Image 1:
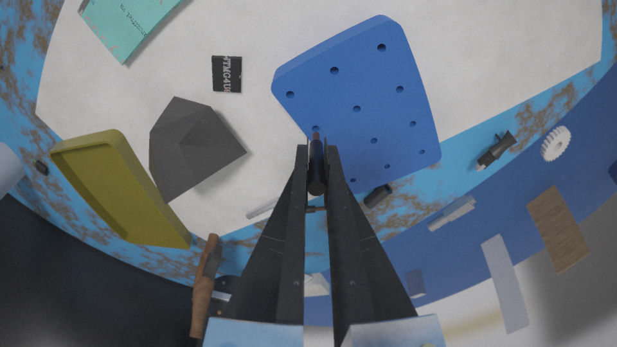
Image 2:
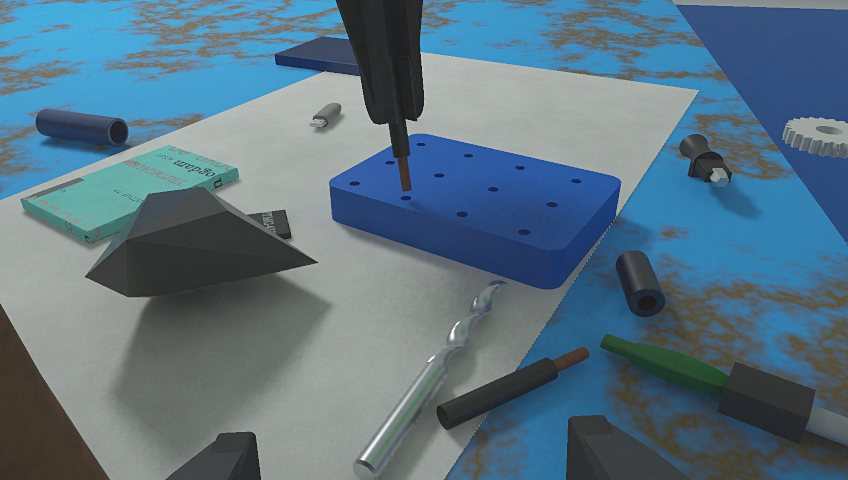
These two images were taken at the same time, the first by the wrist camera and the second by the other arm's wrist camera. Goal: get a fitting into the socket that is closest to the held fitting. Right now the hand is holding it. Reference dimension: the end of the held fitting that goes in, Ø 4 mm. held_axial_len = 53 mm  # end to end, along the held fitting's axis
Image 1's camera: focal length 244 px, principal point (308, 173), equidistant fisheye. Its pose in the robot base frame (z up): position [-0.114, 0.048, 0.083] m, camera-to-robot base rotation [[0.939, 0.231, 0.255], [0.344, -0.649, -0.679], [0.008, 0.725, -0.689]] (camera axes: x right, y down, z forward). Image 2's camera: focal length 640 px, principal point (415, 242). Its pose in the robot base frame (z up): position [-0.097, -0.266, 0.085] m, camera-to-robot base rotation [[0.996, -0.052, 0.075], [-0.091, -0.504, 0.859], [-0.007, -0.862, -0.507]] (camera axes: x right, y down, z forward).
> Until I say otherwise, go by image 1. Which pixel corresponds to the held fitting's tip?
(316, 134)

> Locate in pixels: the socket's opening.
(315, 128)

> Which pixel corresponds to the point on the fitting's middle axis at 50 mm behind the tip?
(316, 184)

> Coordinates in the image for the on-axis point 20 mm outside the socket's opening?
(316, 151)

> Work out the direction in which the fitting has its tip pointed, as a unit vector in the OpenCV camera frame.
[0.02, -0.53, 0.84]

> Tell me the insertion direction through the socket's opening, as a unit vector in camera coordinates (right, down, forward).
[-0.01, -0.72, 0.69]

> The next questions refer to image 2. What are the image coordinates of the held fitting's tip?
(407, 190)

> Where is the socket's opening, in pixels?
(405, 198)

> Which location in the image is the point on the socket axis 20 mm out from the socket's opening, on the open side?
(405, 153)

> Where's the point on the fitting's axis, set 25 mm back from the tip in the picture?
(398, 129)

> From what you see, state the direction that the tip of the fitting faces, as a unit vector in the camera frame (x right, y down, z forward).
[0.14, 0.94, 0.31]

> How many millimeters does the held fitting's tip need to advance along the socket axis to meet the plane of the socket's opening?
4 mm

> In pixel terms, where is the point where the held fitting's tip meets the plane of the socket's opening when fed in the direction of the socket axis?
(407, 199)

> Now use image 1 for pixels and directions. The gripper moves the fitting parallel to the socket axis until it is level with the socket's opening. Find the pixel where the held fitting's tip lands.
(315, 130)

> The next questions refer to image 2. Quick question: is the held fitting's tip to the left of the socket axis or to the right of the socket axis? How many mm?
right, 1 mm

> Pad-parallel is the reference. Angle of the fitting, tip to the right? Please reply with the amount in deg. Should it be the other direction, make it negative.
1

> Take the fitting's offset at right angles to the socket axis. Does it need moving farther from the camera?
Yes.

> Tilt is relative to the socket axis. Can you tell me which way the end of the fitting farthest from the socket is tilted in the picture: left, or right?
Left

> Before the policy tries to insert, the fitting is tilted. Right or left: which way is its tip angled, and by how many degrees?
Right, 7 degrees

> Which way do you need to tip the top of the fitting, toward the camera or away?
toward

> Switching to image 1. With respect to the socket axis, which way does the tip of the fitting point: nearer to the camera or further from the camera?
further
